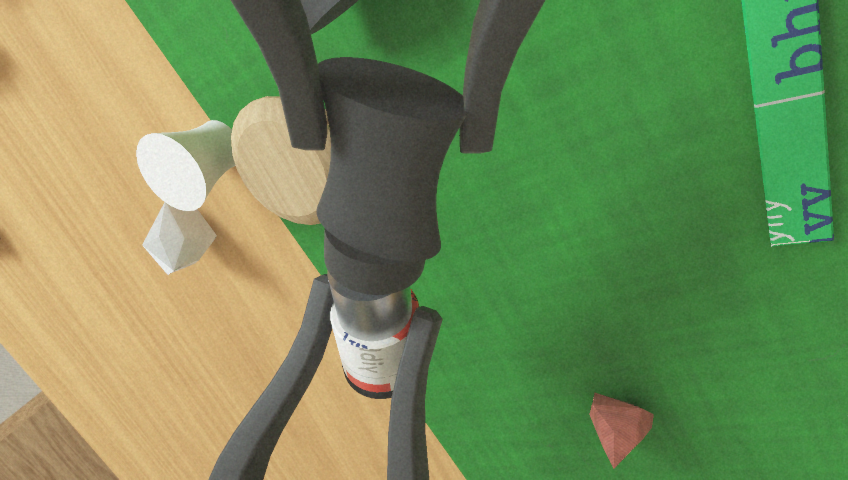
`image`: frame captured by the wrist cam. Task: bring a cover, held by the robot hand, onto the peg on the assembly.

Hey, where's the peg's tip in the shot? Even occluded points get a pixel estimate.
(368, 268)

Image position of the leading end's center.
(375, 257)

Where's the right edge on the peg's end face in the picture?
(408, 262)

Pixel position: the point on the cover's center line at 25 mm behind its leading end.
(381, 187)

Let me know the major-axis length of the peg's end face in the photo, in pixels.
82

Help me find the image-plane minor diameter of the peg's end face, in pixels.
61

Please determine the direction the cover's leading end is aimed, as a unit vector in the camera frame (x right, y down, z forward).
[-0.13, 0.72, 0.68]

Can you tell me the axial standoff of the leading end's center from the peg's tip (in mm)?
4.6

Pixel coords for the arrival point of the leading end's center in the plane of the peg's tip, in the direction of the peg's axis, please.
(376, 268)

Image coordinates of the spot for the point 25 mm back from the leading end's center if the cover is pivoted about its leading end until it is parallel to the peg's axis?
(365, 190)

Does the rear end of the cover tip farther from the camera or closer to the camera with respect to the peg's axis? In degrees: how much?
2 deg farther

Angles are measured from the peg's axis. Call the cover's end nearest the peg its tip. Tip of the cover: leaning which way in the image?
Left

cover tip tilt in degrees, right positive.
-10
